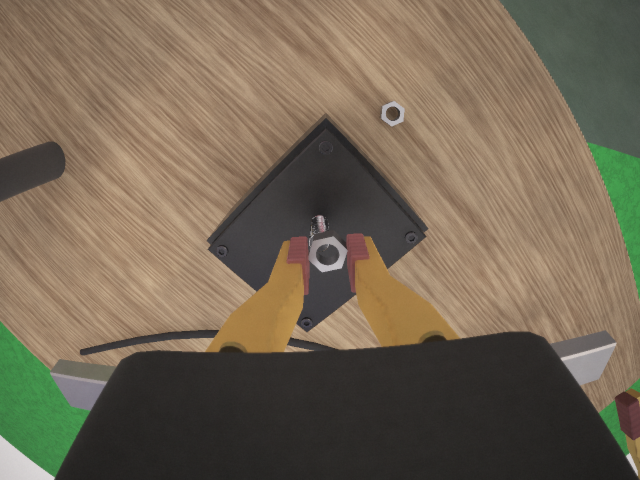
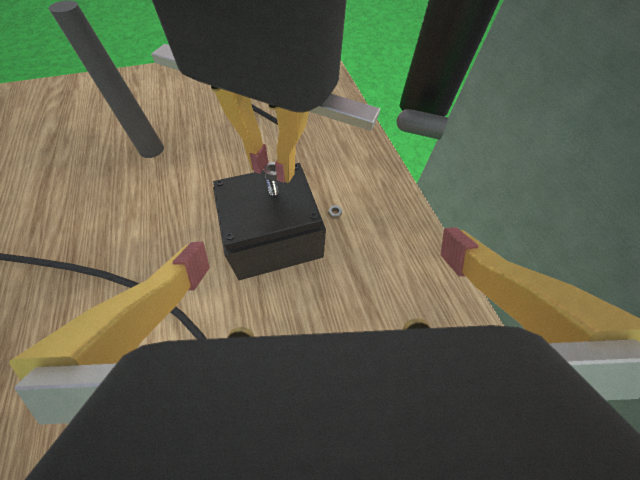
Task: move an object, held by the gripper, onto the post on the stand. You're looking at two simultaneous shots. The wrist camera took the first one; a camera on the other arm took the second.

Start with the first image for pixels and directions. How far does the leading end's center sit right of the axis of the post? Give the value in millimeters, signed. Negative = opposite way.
+3
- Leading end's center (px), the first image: (327, 247)
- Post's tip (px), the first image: (319, 243)
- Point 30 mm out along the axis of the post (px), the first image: (317, 283)
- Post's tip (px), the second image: (270, 174)
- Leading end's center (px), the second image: (273, 174)
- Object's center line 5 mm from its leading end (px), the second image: (272, 169)
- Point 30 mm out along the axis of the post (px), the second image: (265, 144)
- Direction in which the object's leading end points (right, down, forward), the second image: [0.00, 0.53, 0.85]
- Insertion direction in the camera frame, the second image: [-0.02, 0.51, 0.86]
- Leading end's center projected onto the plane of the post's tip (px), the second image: (274, 176)
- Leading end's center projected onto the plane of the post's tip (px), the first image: (327, 244)
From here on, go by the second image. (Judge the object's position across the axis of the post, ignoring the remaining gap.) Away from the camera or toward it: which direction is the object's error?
Toward the camera.
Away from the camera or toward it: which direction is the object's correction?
Away from the camera.
